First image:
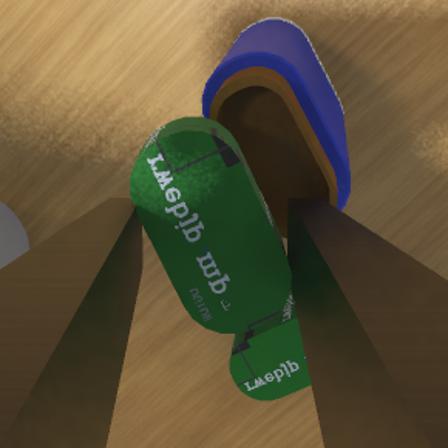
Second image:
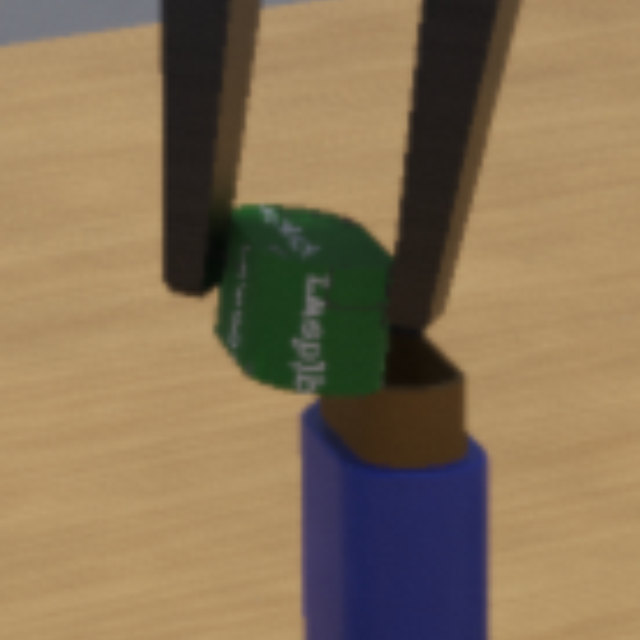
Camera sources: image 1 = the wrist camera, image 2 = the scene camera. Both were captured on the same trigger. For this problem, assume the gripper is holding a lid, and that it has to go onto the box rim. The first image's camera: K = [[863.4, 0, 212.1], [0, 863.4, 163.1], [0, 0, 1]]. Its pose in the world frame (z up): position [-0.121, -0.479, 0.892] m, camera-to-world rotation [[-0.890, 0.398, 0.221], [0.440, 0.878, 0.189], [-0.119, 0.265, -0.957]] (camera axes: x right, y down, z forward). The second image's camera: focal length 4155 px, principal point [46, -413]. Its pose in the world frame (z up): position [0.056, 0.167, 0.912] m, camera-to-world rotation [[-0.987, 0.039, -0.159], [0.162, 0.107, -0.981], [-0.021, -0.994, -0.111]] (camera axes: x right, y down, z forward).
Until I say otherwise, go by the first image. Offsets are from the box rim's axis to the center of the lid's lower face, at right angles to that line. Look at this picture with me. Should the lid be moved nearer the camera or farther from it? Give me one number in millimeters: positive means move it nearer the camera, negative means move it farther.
+13.6 mm
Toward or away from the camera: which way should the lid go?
Toward the camera
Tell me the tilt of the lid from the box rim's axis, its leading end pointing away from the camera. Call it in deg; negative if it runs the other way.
6
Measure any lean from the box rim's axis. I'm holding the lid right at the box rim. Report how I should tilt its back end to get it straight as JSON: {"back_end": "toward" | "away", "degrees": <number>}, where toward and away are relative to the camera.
{"back_end": "away", "degrees": 6}
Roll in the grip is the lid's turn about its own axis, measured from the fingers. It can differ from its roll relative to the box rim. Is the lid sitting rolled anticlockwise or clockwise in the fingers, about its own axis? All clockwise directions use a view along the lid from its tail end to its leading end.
anticlockwise
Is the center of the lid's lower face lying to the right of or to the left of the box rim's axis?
left
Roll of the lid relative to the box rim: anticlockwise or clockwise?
clockwise
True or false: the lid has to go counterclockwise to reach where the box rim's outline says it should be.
True.
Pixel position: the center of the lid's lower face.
[211, 209]
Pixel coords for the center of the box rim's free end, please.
[273, 159]
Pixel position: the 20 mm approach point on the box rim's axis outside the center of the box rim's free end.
[268, 187]
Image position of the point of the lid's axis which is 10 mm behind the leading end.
[211, 221]
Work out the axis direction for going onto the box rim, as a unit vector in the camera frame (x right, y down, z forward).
[0.12, -0.27, 0.96]
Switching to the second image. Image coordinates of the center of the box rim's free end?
[391, 356]
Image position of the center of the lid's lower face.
[296, 360]
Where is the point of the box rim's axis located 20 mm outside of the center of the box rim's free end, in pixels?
[389, 230]
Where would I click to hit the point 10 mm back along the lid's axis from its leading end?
[303, 296]
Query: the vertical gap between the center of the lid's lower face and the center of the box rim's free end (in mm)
1.8
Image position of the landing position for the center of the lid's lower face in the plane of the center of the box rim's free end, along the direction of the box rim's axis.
[296, 371]
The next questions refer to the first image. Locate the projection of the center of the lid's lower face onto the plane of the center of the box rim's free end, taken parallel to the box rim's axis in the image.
[212, 206]
